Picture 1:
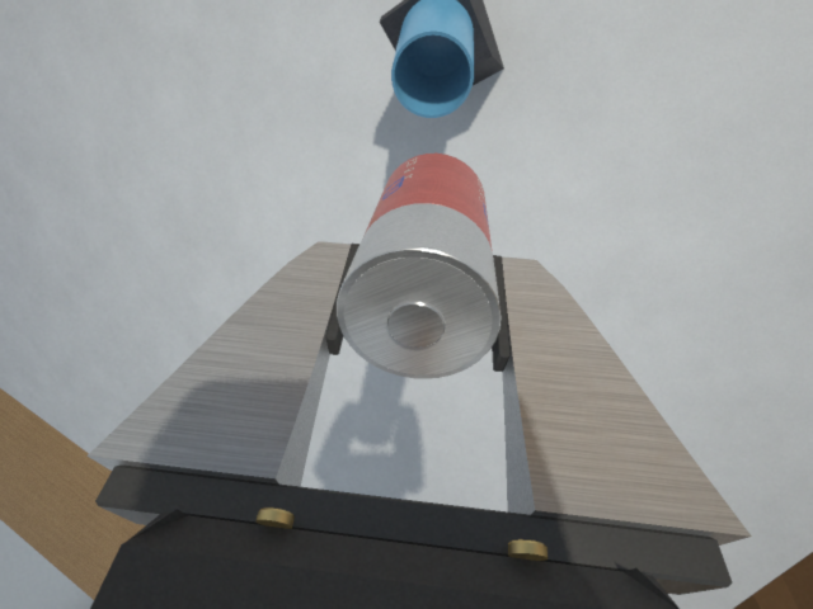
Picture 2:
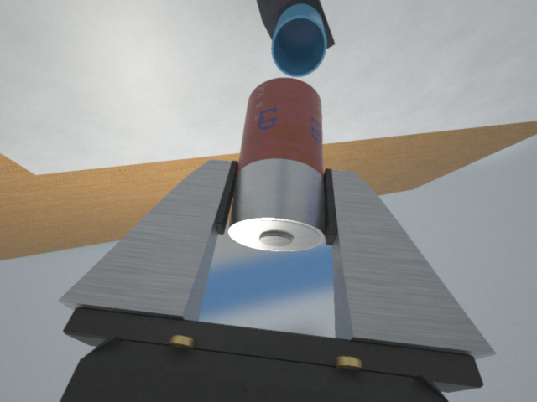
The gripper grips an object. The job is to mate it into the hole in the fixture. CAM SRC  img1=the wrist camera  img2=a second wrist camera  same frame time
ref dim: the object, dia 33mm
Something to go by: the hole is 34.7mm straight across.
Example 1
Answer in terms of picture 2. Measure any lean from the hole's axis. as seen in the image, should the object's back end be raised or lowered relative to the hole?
it should be raised.
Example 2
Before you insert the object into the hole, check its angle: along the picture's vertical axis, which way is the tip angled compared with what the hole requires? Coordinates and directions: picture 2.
Up
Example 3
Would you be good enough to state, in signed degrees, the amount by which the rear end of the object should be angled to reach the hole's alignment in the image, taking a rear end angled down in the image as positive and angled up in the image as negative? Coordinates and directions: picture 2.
-18°
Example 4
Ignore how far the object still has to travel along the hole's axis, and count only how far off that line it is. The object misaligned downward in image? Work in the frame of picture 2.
Yes
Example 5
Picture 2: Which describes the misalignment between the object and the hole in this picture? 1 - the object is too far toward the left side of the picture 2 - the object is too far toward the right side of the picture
1
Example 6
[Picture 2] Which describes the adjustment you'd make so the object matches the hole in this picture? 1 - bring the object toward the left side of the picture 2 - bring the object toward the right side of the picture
2
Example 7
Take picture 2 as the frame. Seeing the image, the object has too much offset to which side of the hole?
The left
